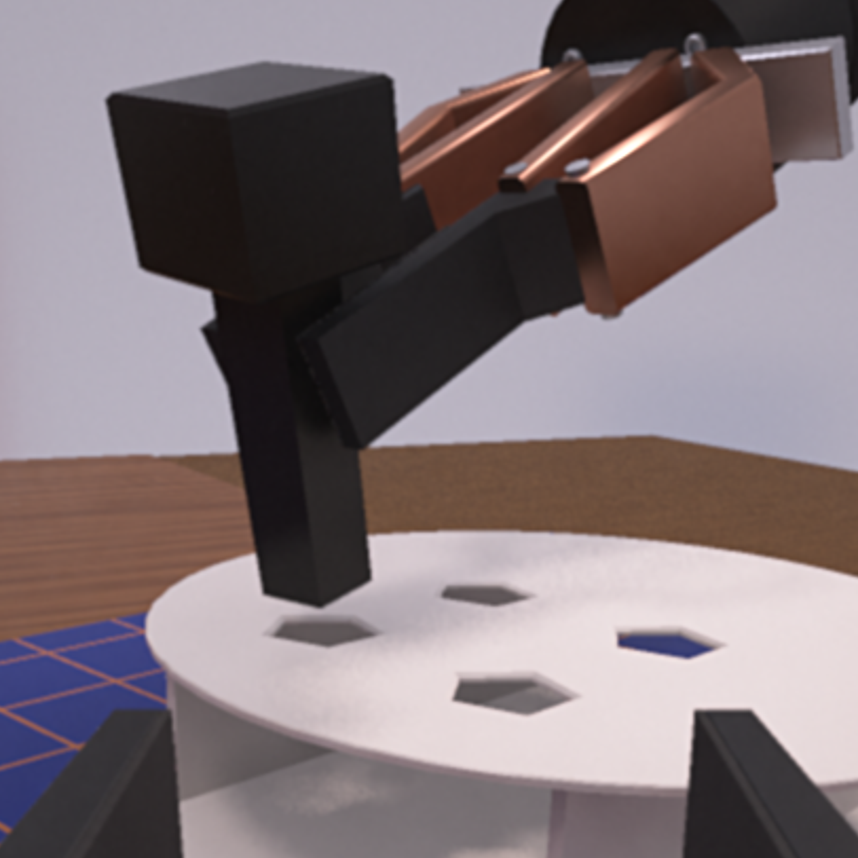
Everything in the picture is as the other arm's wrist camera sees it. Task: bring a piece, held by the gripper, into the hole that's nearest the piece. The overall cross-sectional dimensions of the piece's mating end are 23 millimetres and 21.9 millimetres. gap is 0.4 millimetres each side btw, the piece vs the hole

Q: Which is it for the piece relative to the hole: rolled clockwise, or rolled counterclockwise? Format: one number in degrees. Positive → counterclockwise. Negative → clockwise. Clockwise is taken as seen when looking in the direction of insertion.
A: -2

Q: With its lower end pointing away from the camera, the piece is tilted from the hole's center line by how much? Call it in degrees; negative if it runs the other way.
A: +16

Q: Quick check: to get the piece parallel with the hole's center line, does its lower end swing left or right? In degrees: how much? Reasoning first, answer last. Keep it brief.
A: Lower end at (317, 583)
50 mm back along its center line: (285, 352)
If it were straight, that would be at (319, 336)
The difference has a component of 33.3 px left
At about 5.24 px/mm, that's 33.3 / 5.24 = 6.4 mm
Its rear end leans asin(6.4 / 50) = 7° that way, so its lower end points right
Answer: left, 7°
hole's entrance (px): (322, 628)
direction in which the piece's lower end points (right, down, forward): [0.06, 0.81, 0.59]
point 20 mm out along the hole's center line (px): (323, 537)
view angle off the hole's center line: 74°
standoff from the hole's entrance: 10.3 mm
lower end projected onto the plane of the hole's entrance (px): (316, 630)
